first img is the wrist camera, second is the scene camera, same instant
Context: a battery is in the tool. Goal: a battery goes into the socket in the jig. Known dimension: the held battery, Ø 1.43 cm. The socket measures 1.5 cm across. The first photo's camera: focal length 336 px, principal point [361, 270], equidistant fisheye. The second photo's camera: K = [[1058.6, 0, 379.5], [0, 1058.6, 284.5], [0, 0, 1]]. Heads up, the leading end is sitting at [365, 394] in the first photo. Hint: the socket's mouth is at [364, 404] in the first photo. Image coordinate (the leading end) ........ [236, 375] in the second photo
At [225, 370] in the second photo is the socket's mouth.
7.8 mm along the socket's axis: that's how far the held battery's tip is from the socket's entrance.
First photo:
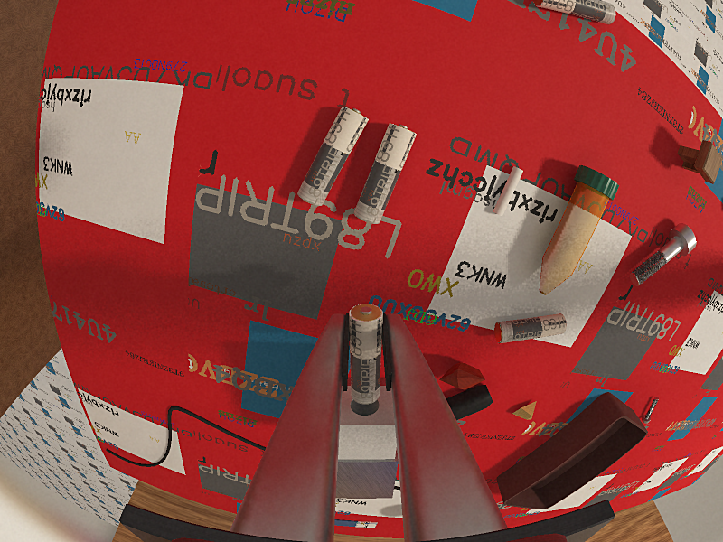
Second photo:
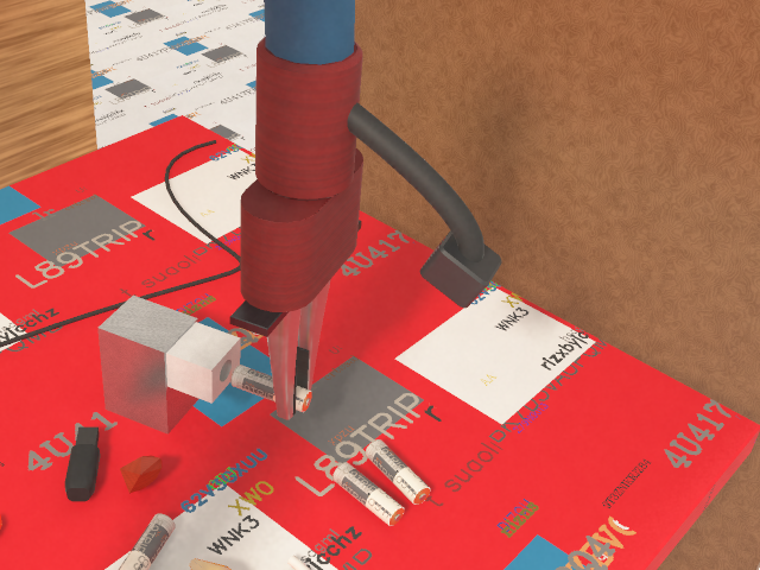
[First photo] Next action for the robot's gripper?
It's lined up and straight, so push it straight in.
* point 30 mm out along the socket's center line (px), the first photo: [365, 362]
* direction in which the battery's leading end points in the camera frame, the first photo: [0.00, 0.90, 0.43]
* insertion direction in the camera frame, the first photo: [0.00, 0.90, 0.43]
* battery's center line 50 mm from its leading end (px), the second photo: [307, 401]
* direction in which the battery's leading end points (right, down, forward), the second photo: [-0.91, -0.30, 0.27]
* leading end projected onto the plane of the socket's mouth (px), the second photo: [225, 371]
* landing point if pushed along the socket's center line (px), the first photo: [365, 404]
